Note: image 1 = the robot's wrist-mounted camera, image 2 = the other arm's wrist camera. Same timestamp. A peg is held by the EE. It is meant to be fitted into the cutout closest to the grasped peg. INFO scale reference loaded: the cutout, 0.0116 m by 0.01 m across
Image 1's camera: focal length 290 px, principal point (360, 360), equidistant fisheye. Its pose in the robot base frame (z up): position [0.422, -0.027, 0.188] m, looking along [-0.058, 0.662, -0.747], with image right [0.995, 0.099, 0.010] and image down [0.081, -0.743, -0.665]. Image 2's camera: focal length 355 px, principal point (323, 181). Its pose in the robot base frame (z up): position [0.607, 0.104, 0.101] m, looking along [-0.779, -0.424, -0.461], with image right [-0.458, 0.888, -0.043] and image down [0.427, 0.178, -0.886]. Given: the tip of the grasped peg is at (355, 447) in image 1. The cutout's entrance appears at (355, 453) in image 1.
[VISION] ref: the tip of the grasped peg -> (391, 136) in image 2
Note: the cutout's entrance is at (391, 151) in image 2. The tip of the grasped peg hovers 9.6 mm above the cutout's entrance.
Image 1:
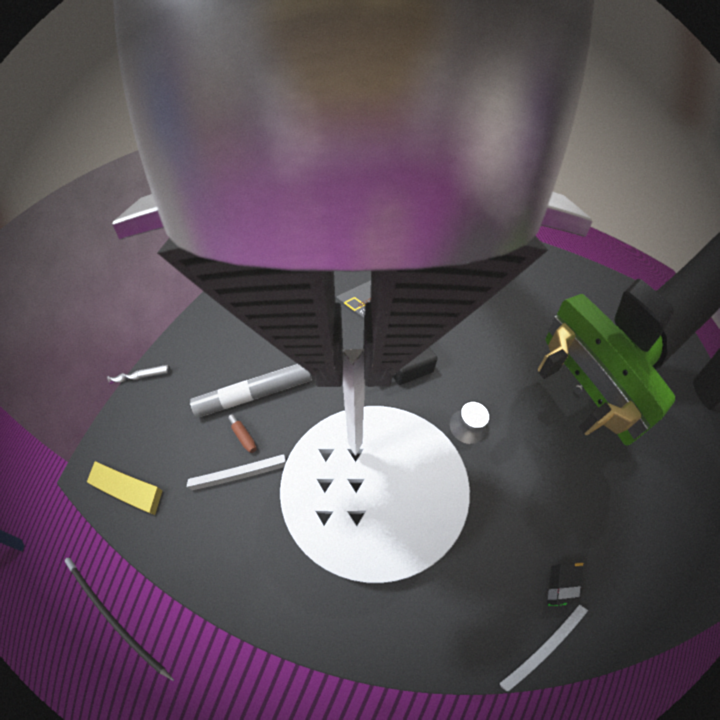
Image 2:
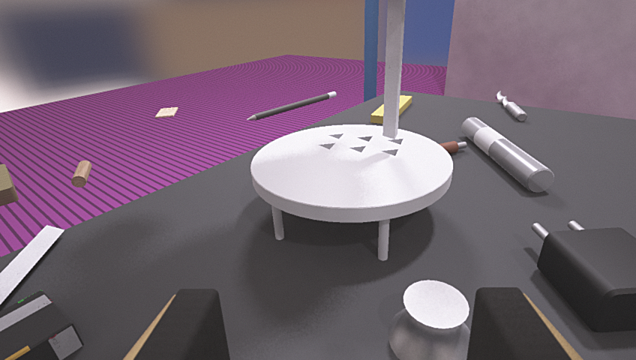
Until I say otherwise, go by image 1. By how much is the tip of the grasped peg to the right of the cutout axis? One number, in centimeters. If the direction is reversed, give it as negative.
0.0

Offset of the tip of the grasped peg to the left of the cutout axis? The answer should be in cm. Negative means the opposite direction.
0.0

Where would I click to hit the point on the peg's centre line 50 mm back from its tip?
(354, 402)

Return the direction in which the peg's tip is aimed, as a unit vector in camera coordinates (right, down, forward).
[0.00, 0.67, 0.75]

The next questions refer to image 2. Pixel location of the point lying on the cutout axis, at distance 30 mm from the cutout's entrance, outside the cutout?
(393, 102)

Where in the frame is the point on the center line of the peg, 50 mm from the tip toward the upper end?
(396, 46)

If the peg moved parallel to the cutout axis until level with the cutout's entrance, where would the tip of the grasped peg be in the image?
(390, 151)

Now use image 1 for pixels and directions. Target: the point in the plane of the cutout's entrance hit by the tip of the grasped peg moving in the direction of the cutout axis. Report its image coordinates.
(355, 453)
